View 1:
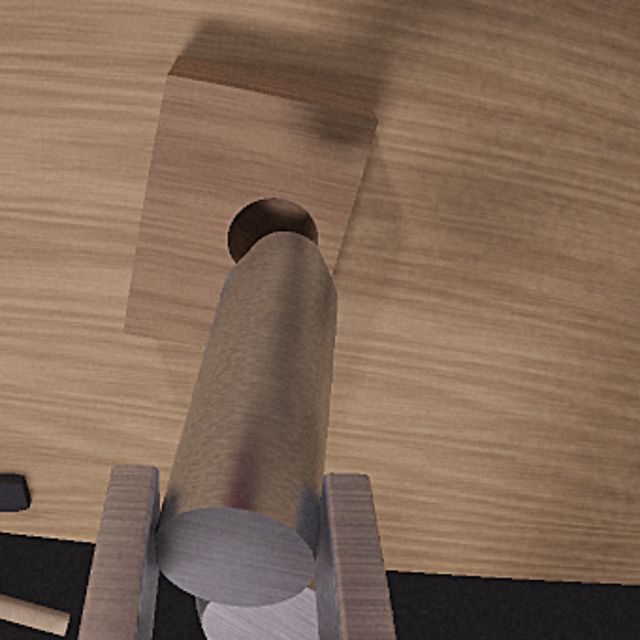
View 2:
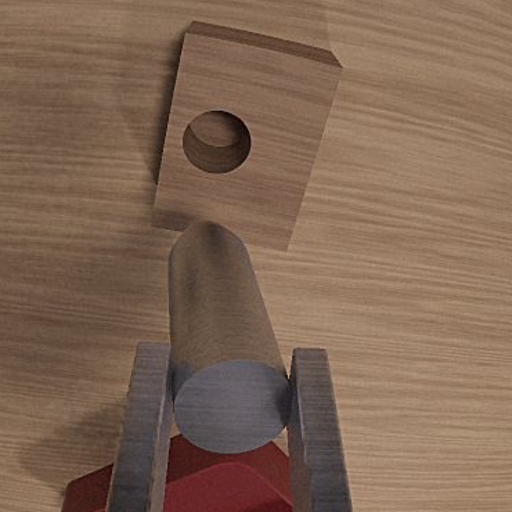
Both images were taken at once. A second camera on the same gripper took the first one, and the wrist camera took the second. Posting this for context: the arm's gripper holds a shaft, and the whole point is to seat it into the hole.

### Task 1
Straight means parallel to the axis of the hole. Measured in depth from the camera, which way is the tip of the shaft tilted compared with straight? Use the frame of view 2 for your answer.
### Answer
Away from the camera

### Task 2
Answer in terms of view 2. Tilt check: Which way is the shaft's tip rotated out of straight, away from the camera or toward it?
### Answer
The tip is rotated 8° away from the camera.

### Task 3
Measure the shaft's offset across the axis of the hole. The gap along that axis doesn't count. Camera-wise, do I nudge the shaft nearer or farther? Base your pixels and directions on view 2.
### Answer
nearer

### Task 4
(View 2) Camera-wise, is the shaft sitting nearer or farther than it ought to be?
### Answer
farther

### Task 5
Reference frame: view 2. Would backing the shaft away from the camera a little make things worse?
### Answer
Yes

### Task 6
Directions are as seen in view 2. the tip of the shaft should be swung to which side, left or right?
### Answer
right

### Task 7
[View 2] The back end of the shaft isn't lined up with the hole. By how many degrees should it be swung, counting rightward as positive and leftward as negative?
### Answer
-6°
